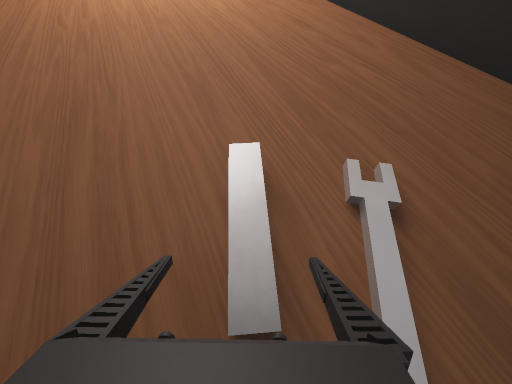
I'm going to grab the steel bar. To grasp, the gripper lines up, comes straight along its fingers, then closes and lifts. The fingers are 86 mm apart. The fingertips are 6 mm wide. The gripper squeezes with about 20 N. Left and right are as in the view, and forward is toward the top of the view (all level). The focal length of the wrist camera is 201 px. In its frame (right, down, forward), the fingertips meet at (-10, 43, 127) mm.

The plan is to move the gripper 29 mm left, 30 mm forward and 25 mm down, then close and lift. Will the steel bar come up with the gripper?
No.
